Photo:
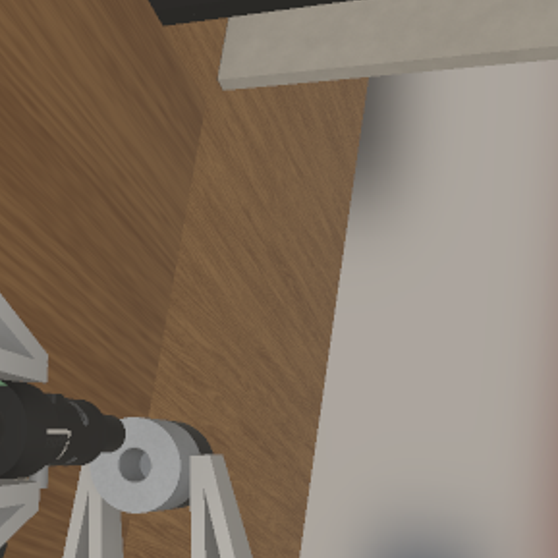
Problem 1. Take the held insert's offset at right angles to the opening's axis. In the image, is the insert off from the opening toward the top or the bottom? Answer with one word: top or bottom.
top

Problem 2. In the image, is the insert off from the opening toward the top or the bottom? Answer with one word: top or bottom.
top

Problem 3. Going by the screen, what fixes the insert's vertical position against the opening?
Bring it lower

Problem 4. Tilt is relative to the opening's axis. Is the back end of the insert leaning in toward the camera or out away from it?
away

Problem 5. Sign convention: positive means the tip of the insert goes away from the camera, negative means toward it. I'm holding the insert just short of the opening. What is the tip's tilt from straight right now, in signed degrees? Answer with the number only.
-3

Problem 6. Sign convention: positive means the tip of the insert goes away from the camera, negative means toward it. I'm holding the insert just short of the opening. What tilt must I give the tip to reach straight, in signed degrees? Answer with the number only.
3

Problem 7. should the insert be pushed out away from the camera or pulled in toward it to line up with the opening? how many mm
pushed out away from the camera, 6 mm
